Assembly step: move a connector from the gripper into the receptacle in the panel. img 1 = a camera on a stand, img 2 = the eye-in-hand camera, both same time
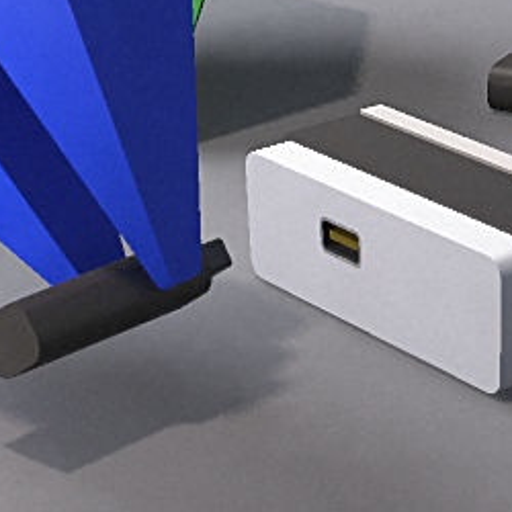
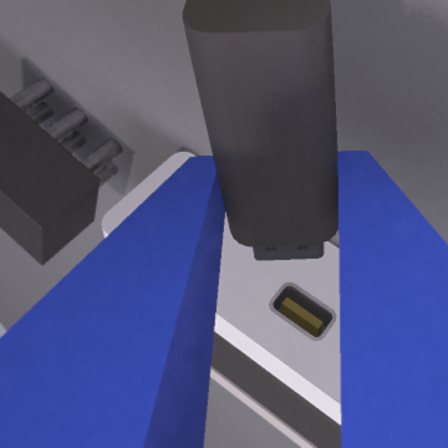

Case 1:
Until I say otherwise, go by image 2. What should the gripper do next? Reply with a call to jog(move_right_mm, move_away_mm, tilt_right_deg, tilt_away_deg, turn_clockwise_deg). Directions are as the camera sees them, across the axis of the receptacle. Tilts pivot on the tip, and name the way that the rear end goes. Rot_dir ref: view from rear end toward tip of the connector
jog(3.7, 3.4, 8, -4, 34)

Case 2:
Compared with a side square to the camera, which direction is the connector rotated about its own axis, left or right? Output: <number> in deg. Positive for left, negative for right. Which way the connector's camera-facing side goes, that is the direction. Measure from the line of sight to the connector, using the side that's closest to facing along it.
9

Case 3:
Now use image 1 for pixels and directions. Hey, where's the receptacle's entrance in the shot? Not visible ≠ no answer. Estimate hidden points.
x=340, y=241

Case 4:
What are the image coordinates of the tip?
x=211, y=260

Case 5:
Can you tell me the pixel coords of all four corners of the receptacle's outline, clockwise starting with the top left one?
x=321, y=218, x=358, y=235, x=359, y=265, x=322, y=248

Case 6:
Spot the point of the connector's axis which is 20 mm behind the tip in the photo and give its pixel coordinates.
x=123, y=295

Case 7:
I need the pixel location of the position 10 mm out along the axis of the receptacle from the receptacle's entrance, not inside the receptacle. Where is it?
x=294, y=256

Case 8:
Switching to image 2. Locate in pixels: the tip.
x=289, y=246

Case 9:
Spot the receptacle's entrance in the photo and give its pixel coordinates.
x=302, y=310

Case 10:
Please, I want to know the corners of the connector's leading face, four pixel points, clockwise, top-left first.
x=256, y=233, x=324, y=230, x=324, y=259, x=253, y=262

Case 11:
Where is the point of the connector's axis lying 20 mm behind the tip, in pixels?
x=277, y=156

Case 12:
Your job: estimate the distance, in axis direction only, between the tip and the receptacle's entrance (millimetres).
28.4

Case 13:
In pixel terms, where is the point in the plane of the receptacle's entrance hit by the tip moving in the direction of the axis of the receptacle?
x=280, y=326

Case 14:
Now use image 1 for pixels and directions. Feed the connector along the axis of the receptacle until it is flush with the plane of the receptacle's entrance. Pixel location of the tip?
x=345, y=218
